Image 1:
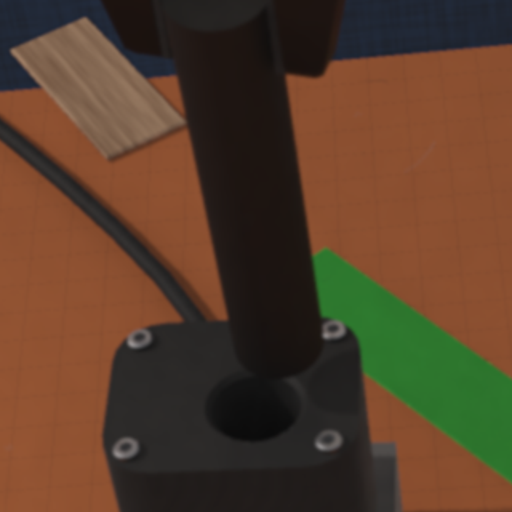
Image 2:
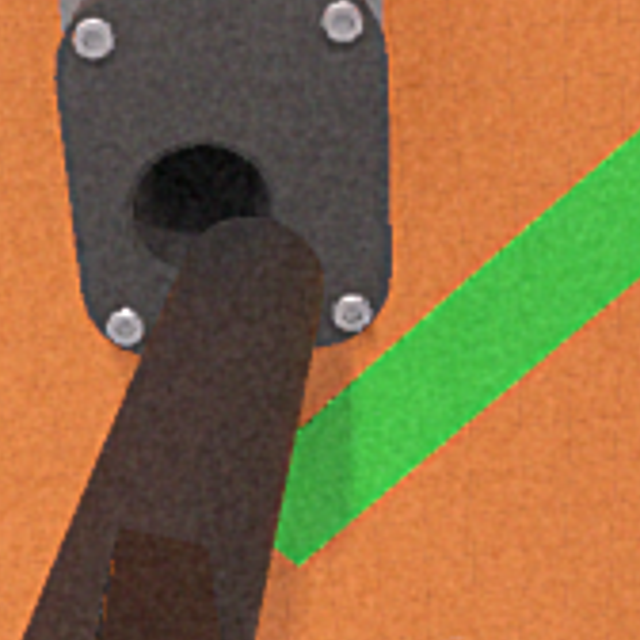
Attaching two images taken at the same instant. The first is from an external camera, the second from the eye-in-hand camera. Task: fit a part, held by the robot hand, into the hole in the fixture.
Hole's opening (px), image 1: (255, 404)
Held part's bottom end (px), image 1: (279, 341)
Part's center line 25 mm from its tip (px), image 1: (264, 261)
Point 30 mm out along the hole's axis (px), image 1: (236, 294)
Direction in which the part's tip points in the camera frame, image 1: [0.10, 0.55, 0.83]
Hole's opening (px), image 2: (203, 213)
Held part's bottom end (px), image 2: (252, 283)
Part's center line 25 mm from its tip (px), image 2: (222, 376)
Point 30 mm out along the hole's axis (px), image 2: (200, 306)
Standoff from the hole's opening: 11.2 mm
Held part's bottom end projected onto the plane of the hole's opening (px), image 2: (250, 250)
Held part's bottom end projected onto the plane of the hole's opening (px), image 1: (285, 382)
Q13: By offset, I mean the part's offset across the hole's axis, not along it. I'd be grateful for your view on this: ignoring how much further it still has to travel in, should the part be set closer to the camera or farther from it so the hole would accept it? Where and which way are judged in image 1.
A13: closer
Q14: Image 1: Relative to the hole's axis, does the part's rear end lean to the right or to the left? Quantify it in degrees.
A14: Left, 1 degree
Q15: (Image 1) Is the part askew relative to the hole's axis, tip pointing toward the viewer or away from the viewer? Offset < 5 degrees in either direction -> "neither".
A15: Away
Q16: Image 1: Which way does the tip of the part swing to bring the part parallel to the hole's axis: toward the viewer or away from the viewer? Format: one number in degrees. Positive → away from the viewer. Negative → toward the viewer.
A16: -9
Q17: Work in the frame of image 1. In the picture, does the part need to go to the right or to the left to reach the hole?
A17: It needs to go to the left.
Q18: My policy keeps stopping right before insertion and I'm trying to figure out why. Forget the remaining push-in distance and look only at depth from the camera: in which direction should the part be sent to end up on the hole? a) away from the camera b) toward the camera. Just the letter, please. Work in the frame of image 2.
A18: b
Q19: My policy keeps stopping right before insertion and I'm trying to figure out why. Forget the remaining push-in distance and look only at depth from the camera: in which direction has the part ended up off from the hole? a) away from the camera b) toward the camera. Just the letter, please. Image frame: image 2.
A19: a
